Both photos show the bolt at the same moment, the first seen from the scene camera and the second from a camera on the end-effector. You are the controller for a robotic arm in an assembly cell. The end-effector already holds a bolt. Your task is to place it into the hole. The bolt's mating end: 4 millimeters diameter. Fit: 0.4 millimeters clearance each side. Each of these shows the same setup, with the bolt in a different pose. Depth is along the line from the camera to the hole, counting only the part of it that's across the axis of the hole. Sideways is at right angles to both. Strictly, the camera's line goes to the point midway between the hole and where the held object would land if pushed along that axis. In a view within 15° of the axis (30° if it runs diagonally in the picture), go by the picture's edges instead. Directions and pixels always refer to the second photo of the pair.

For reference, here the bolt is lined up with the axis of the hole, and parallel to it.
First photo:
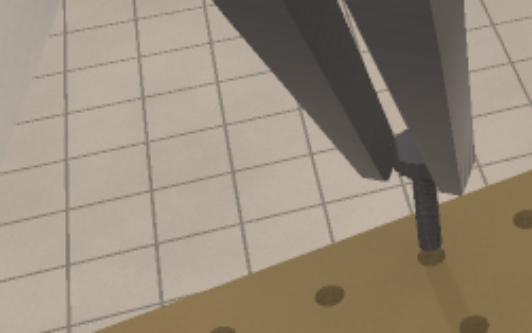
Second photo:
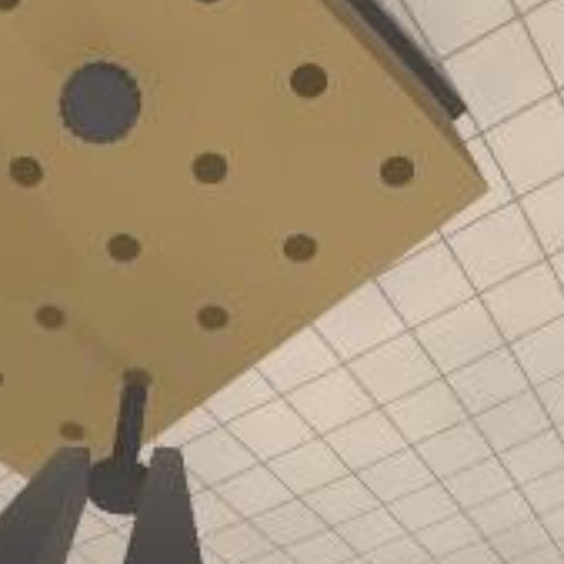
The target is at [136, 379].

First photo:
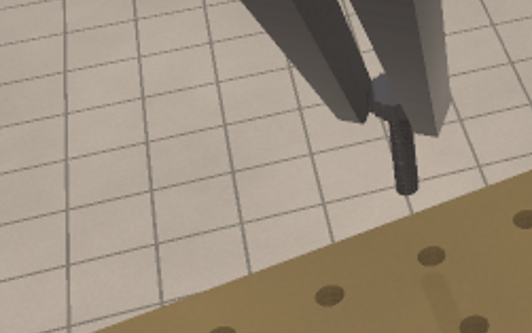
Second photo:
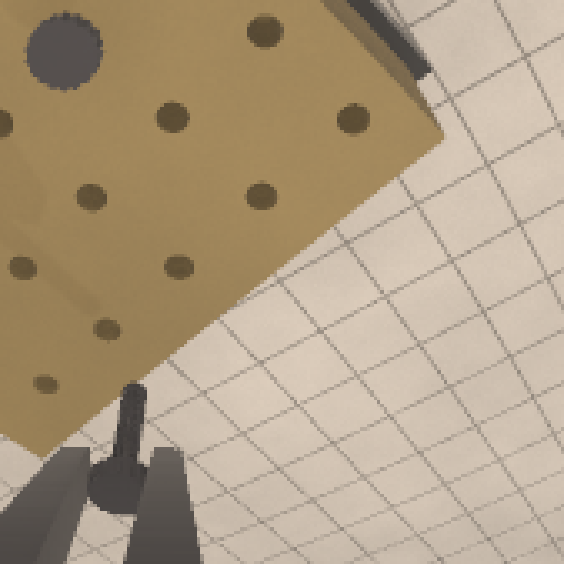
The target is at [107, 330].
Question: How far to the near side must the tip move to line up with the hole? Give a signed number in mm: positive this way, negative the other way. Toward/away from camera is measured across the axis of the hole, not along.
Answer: +3
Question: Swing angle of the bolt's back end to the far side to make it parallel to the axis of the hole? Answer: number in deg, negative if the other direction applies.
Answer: 0
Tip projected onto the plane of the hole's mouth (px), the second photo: [141, 350]

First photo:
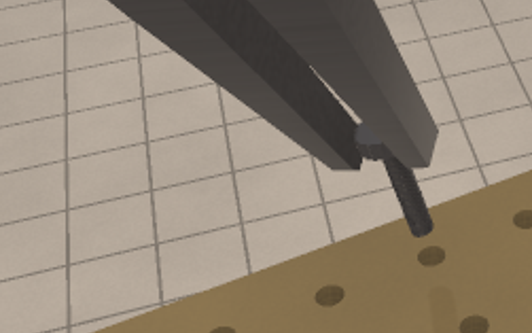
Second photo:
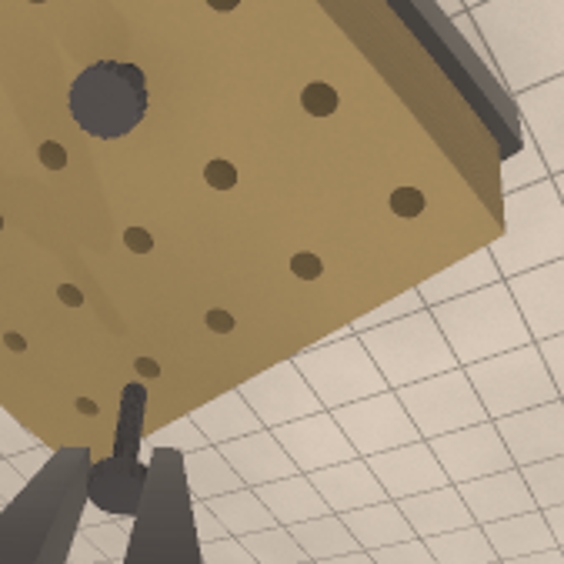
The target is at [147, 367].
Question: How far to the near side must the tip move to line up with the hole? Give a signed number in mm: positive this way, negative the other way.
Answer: -1
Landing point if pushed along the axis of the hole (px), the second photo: [149, 362]

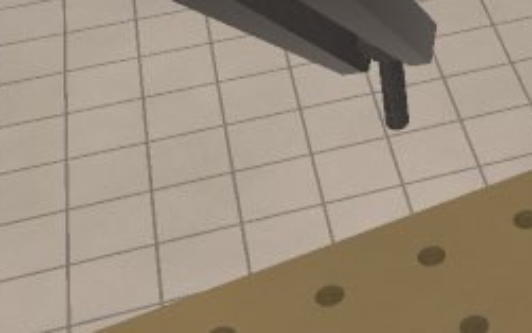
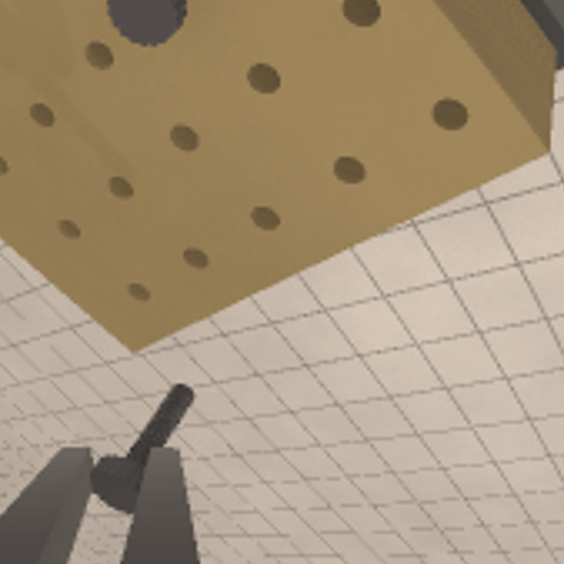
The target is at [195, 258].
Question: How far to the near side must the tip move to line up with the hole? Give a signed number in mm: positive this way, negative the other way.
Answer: +3
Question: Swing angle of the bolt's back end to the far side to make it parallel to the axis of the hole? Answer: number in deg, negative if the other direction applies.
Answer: +5
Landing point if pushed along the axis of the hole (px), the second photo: [234, 291]

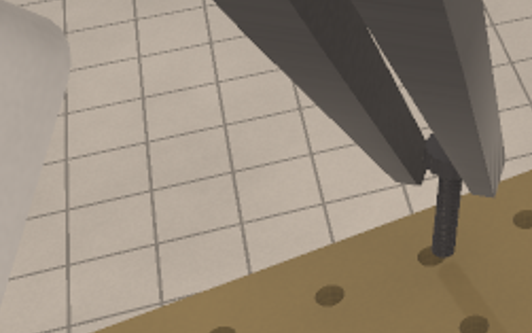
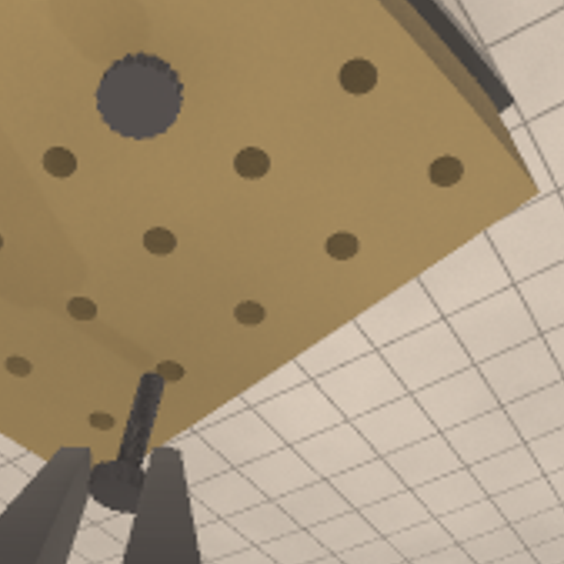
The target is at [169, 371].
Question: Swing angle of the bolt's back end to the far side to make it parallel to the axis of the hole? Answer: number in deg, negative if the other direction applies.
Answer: -8
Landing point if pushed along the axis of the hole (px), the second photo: [154, 369]
